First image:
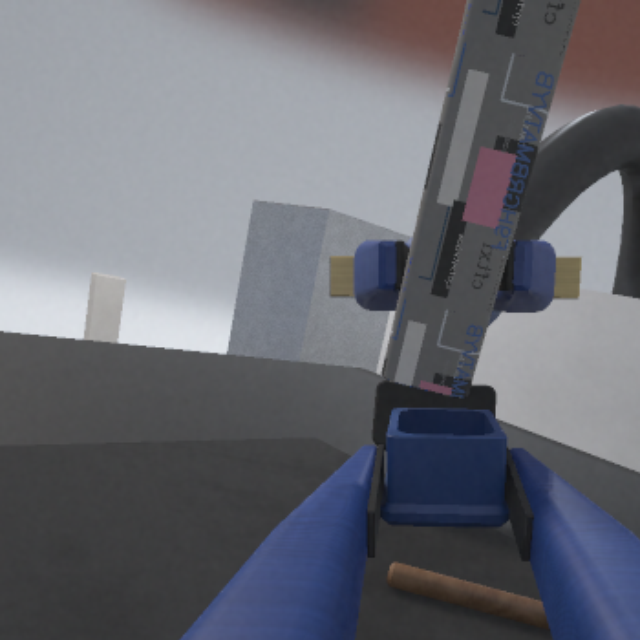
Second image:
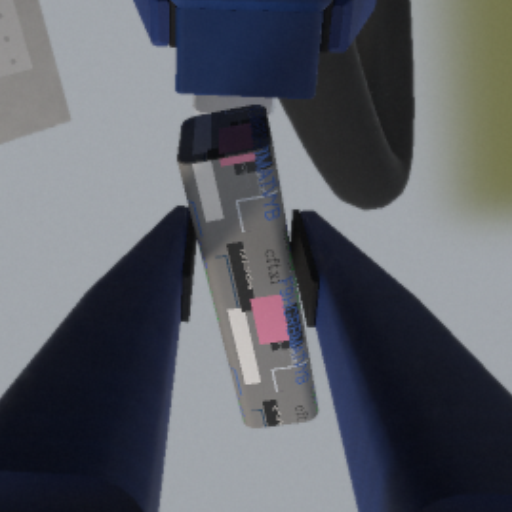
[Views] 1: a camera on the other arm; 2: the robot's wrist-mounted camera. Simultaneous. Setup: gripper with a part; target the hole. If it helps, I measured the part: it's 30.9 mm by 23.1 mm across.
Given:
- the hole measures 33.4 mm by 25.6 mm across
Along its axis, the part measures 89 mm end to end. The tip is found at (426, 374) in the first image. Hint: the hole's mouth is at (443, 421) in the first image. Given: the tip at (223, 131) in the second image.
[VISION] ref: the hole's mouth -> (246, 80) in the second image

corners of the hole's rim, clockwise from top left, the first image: (399, 409), (483, 410), (497, 435), (396, 433)
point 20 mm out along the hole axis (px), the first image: (445, 349)
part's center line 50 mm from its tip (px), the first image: (475, 184)
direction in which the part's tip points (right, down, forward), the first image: [-0.22, 0.91, 0.34]
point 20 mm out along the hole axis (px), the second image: (242, 159)
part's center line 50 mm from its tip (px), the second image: (256, 289)
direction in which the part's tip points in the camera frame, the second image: [-0.21, -0.86, -0.47]
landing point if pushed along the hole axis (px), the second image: (225, 79)
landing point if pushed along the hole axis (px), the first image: (425, 420)
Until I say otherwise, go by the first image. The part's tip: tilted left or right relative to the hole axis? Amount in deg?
left, 13°
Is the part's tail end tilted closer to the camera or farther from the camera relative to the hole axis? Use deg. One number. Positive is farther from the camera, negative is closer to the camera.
-7
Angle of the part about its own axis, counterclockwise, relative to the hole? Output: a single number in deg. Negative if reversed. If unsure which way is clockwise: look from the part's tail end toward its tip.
-3
